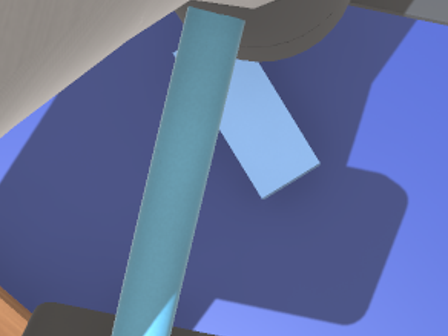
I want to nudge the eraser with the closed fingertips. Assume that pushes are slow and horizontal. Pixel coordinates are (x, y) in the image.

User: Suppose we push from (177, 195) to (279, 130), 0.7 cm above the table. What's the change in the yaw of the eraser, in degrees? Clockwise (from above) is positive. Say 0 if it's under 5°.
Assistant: -44
